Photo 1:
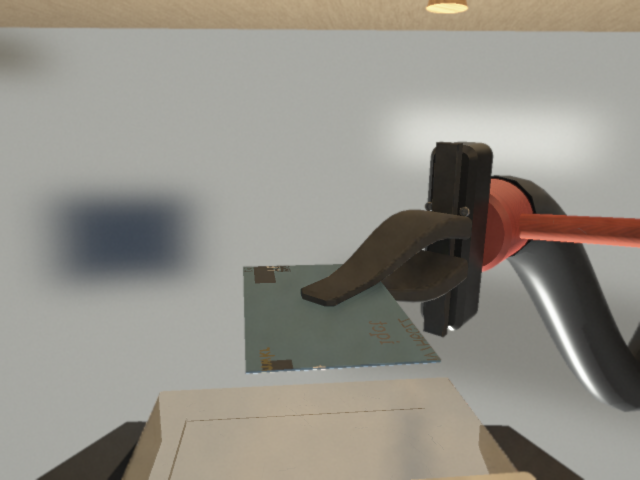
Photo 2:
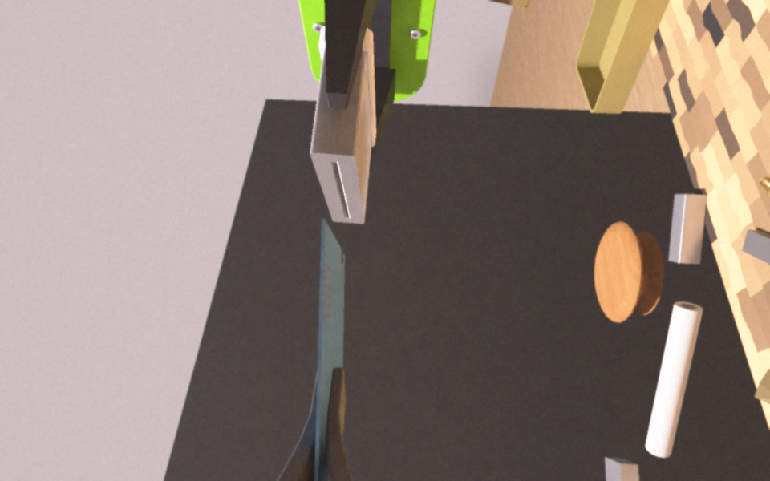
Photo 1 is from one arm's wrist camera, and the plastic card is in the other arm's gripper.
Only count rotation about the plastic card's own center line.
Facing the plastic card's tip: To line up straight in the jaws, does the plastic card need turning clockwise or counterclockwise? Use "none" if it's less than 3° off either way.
none
